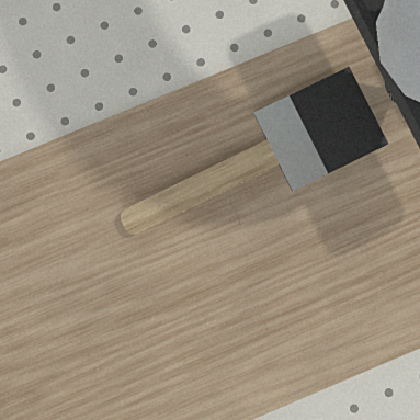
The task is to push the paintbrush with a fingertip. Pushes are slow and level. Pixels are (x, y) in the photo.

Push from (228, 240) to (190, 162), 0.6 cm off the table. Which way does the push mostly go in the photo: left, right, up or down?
up

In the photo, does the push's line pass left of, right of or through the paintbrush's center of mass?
Left of it

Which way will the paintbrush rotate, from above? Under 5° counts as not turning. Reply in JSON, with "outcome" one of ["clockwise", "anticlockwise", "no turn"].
{"outcome": "clockwise"}
